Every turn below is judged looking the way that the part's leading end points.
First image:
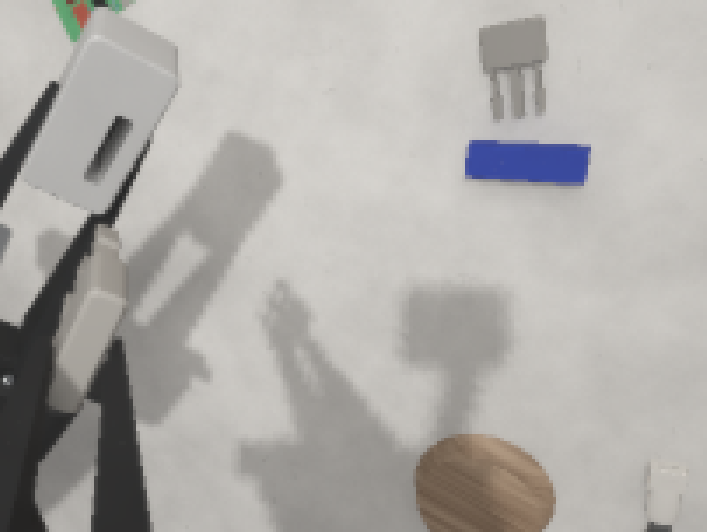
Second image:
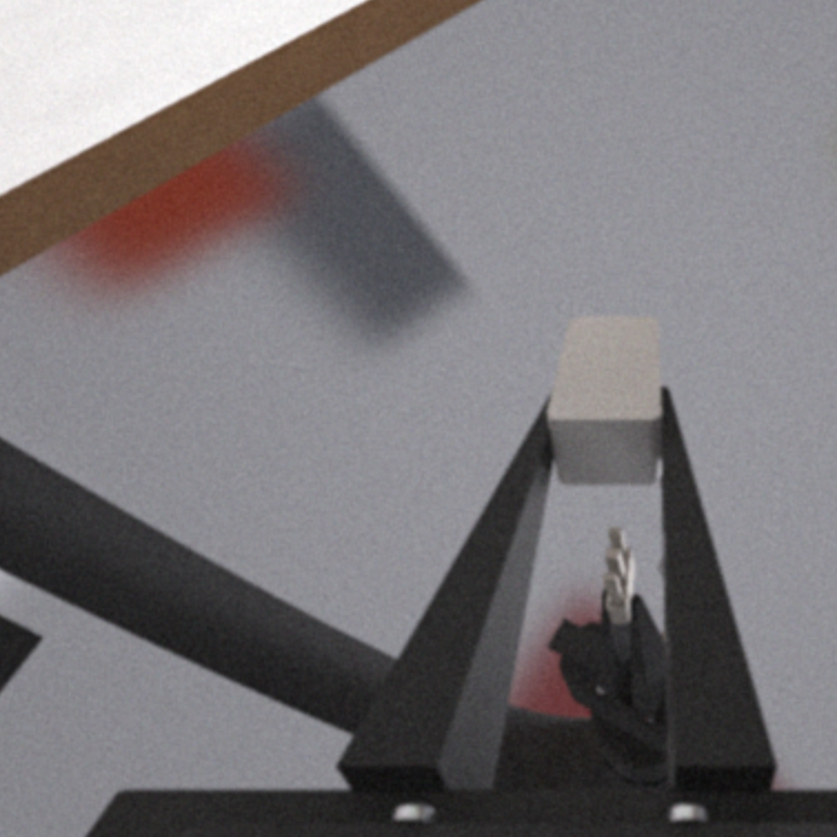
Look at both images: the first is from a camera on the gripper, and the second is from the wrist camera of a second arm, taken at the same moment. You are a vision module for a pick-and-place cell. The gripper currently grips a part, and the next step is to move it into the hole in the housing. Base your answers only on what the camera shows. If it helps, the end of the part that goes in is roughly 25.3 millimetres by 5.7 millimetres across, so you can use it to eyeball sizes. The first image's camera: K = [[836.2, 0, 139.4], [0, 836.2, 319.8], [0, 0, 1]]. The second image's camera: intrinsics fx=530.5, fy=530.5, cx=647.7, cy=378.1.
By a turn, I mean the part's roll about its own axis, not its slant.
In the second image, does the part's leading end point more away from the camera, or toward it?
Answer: Toward

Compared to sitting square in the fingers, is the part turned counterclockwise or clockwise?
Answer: Clockwise
